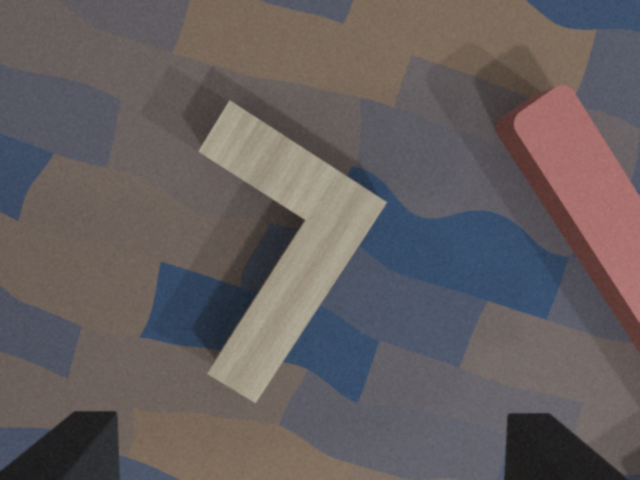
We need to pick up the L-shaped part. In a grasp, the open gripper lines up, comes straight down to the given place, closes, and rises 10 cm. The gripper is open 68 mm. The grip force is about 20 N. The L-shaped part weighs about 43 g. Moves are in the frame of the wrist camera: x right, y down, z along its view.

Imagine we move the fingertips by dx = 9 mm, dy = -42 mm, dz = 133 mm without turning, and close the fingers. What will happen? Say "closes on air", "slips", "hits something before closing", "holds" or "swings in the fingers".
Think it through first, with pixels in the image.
Open fingertips: (255, 237) and (420, 238)
Their height above the table: 23 mm
Way in: clear.
Between the pads: nothing. They close 4 mm short of it.
Answer: closes on air
